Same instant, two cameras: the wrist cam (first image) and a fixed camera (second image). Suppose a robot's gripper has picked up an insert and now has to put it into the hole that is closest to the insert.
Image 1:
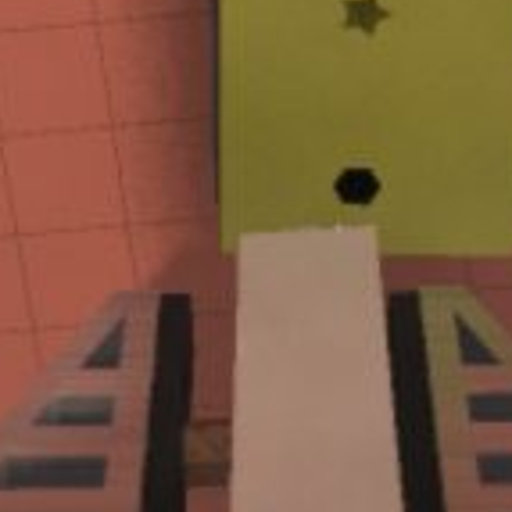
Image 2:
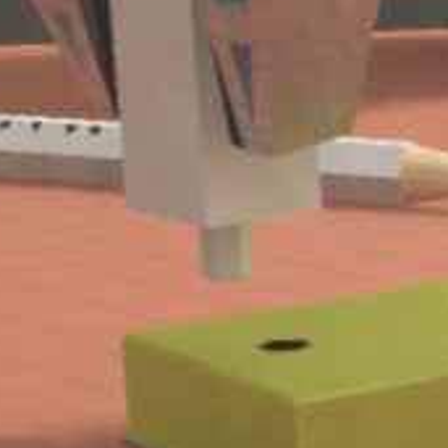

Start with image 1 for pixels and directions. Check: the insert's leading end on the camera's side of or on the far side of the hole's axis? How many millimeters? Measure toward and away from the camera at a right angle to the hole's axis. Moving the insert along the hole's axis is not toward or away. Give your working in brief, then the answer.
Image 1: tip at x=310, y=240, hole at x=356, y=186
Image 2: tip at x=228, y=278, hole at x=284, y=345
Let g be the gap along the axis, d the offset away from image 1's camera, and s the offset to the right in image 1
s ≈ -4.3 mm
In image 1 it looks 4.2 mm out along the axis: 0.58 g + 0.81 d + 0.02 s = 4.2
In image 2 it looks 5.2 mm out along the axis: 0.97 g - 0.12 d - 0.19 s = 5.2
Solving: g = 4.8 mm, d = 1.9 mm
Final answer: 1.9 mm to the far side
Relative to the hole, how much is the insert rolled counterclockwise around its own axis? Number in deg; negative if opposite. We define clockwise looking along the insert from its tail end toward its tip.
+5
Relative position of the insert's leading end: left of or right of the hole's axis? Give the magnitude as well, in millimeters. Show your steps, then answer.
Tip at x=310, y=240, hole at x=356, y=186
Gap along the axis ≈ 4.8 mm
Pushed straight in, it lands at x=309, y=207
Its miss has a component of 48.8 px left
Scale that way ≈ 11.37 px/mm
Offset = 48.8 / 11.37 = 4.3 mm
Final answer: 4.3 mm left
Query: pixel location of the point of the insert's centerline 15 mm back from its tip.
x=314, y=364
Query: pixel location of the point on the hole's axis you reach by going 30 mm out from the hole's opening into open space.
x=377, y=442
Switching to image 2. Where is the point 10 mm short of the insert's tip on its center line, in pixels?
x=219, y=144
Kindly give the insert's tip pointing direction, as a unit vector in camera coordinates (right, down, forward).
[0.03, 0.94, 0.33]
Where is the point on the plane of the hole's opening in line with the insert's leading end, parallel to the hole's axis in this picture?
x=232, y=340
